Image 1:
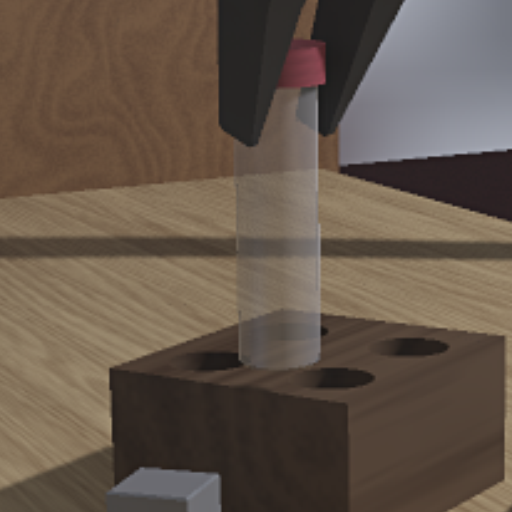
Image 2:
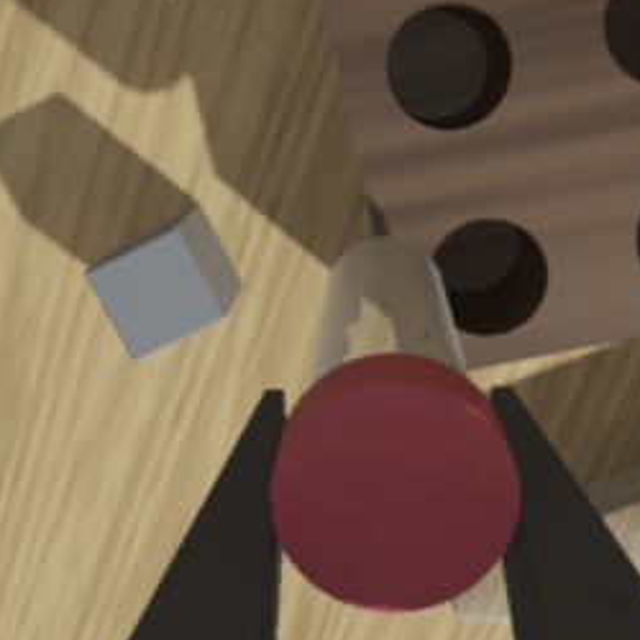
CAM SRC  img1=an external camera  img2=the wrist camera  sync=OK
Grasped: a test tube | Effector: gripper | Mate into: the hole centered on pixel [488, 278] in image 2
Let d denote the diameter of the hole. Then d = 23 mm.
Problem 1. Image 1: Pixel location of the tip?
(279, 361)

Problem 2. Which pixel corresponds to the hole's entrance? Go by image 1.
(331, 378)

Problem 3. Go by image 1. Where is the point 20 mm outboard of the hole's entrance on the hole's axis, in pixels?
(330, 304)

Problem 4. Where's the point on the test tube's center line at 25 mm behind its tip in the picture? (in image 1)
(278, 266)

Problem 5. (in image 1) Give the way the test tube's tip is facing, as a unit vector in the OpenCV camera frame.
[0.02, 0.96, 0.29]

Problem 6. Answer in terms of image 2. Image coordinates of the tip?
(384, 292)

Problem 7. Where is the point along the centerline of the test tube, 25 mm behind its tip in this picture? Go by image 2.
(386, 333)

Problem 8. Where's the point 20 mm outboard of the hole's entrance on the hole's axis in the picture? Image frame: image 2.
(503, 304)

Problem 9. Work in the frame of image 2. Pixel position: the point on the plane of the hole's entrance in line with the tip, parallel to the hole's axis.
(383, 281)

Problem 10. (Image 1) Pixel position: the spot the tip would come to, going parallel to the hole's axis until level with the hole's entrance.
(280, 393)

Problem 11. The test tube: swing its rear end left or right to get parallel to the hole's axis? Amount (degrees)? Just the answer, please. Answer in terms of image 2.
right, 0.6°

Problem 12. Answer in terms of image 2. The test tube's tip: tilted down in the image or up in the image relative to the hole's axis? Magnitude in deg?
up, 1.4°
